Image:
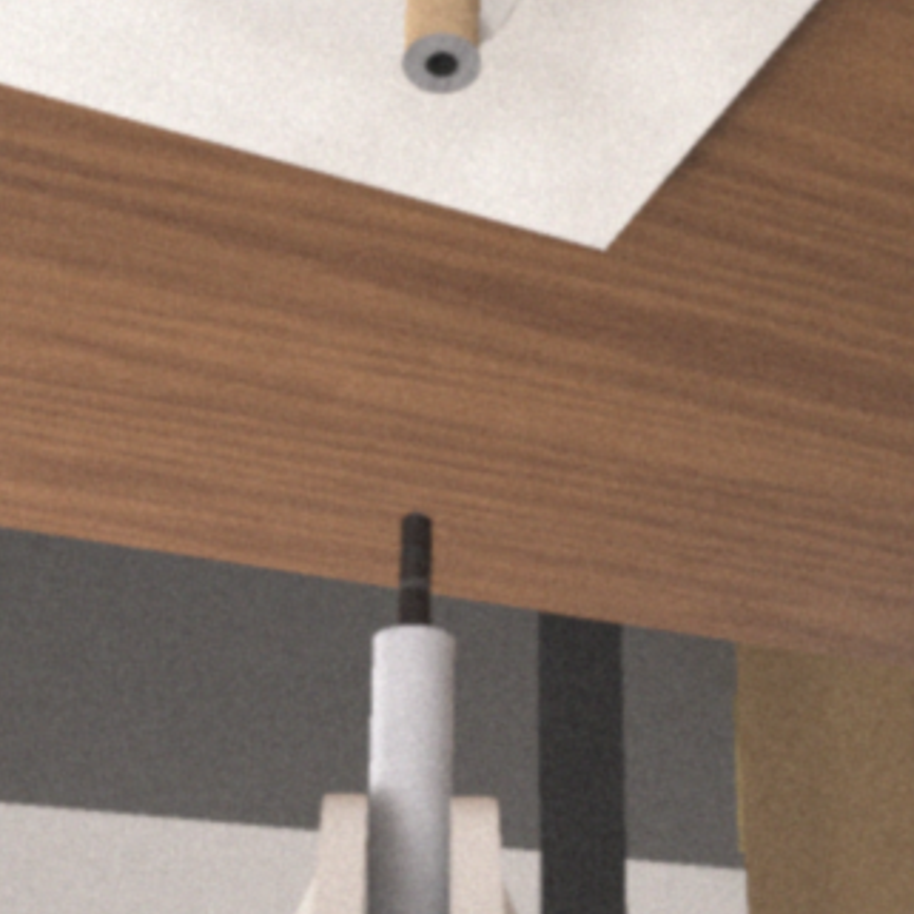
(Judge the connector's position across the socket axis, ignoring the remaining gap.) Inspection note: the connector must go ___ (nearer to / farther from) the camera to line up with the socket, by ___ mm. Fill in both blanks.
Nearer to, 7.0 mm
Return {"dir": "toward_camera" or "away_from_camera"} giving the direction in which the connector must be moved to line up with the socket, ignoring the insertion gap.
{"dir": "toward_camera"}
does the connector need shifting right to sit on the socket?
yes
